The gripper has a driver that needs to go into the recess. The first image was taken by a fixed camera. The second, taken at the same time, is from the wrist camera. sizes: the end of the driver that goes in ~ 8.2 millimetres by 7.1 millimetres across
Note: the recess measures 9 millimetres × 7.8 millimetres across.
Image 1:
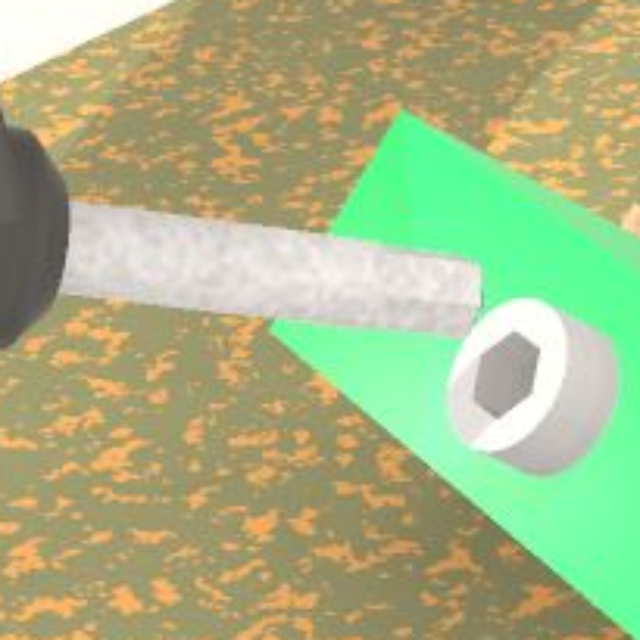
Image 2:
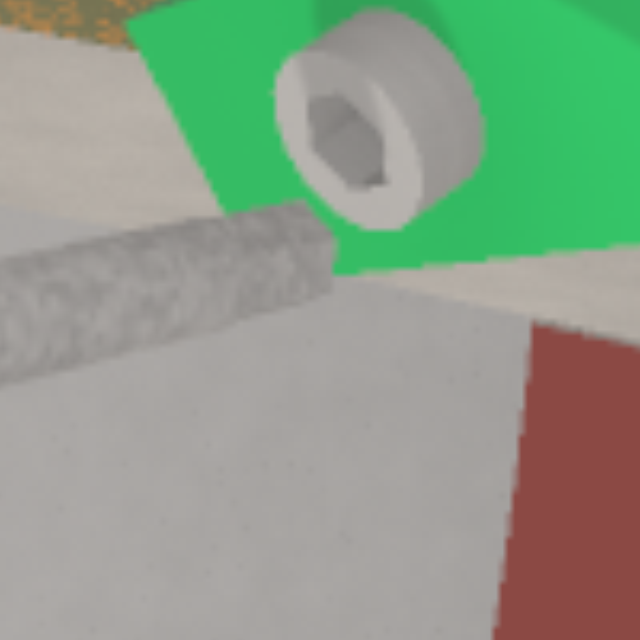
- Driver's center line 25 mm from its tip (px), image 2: [48, 311]
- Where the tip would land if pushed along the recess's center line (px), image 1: [529, 328]
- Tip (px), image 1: [468, 298]
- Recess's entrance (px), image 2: [346, 142]
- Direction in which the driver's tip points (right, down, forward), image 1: [0.92, 0.10, 0.38]

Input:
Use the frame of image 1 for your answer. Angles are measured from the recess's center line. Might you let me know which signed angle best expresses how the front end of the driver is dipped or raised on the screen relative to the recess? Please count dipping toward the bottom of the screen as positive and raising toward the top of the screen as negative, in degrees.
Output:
-17°

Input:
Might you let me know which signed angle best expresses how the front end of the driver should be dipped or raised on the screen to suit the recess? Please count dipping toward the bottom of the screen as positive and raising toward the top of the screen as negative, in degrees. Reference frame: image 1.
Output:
+17°
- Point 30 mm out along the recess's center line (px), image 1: [275, 263]
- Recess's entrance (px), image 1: [506, 374]
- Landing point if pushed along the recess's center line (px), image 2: [377, 198]

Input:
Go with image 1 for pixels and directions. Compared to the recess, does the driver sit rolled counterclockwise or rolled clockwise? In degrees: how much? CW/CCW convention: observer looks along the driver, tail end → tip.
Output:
Counterclockwise, 8°
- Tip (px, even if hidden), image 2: [303, 251]

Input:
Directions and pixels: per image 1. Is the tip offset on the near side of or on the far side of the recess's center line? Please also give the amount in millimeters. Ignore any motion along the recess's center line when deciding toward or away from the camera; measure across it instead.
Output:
Near side, 0.1 mm
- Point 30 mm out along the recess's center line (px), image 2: [53, 343]

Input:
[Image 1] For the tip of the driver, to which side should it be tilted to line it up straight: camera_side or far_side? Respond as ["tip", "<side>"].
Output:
["tip", "far_side"]
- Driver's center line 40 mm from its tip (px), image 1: [58, 246]

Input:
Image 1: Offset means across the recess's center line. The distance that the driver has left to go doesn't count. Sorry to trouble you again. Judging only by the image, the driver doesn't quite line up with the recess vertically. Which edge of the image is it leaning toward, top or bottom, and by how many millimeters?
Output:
Top, 4.8 mm

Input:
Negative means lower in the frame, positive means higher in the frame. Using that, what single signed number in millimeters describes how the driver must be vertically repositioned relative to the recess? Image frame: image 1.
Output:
-4.8 mm

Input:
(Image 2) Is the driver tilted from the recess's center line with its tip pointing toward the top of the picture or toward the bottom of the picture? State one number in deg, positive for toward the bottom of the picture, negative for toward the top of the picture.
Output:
15

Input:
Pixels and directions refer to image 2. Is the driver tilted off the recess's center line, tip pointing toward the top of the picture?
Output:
No
